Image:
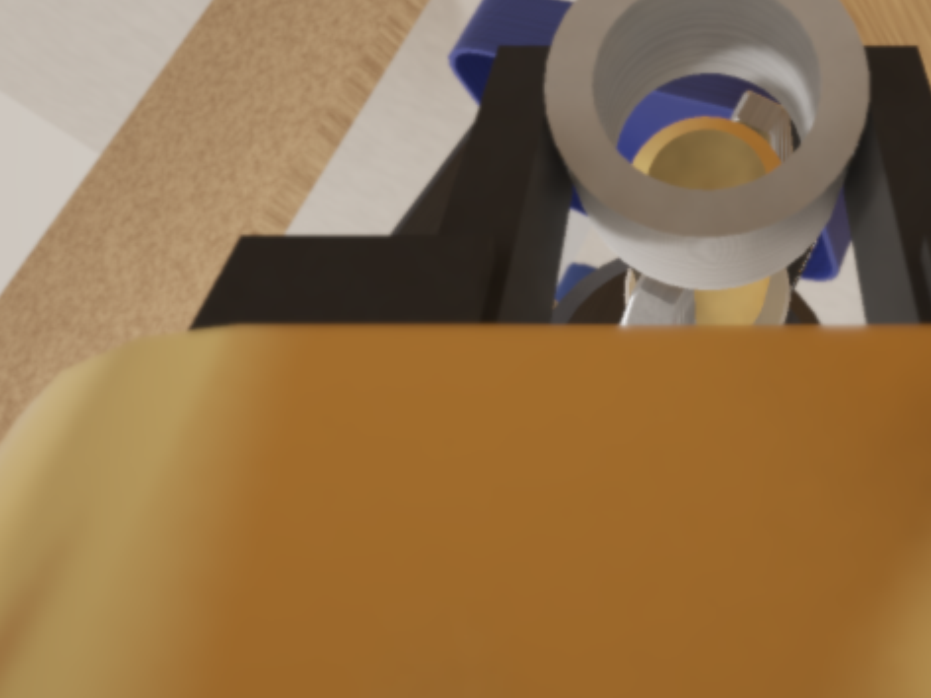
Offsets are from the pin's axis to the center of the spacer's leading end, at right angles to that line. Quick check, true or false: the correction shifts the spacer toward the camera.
True
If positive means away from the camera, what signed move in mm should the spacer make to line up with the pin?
-1.7 mm
